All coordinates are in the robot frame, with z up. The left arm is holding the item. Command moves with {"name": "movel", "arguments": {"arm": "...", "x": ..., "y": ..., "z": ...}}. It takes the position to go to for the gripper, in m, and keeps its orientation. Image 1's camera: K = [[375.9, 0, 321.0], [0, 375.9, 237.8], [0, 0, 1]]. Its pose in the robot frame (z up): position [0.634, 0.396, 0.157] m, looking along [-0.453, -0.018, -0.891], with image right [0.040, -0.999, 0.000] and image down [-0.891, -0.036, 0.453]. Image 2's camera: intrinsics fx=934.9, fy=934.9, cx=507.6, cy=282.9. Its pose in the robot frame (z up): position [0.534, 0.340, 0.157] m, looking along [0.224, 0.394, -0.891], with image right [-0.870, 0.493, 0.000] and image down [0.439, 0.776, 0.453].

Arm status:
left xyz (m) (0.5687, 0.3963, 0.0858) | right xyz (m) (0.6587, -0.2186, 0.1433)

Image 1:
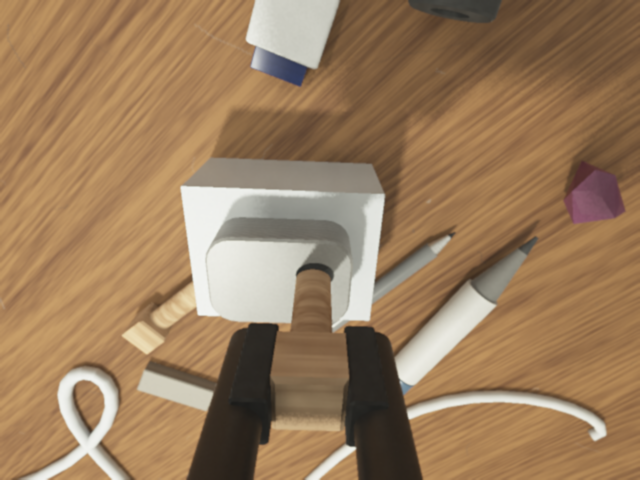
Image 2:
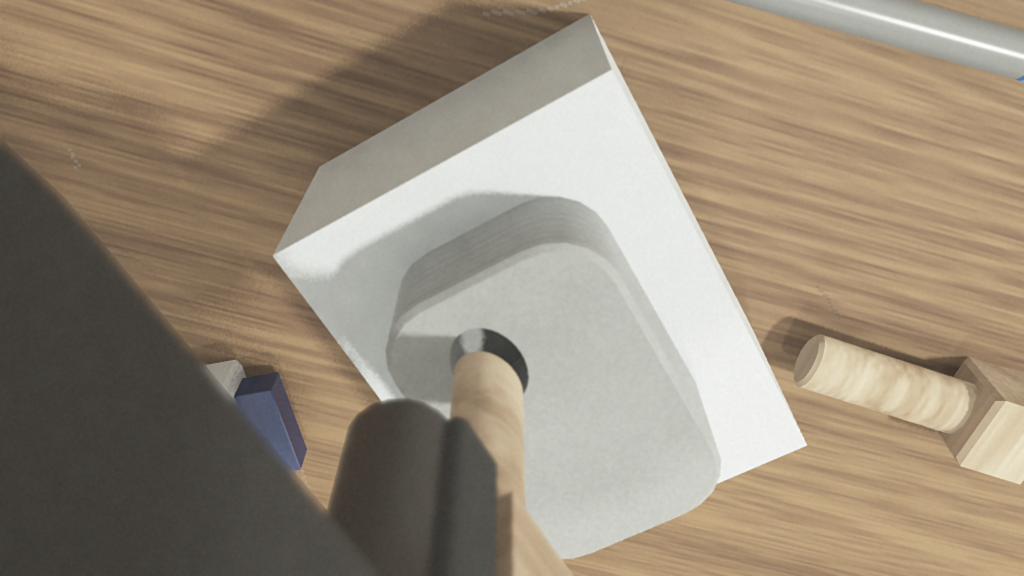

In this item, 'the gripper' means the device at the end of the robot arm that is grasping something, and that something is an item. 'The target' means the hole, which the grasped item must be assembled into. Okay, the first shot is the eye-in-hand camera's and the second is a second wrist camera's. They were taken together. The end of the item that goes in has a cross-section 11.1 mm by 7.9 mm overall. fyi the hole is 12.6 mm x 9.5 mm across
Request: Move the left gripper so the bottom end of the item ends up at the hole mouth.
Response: {"name": "movel", "arguments": {"arm": "left", "x": 0.5684, "y": 0.3958, "z": 0.0831}}
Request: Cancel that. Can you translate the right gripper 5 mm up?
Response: {"name": "movel", "arguments": {"arm": "right", "x": 0.6587, "y": -0.2186, "z": 0.1483}}
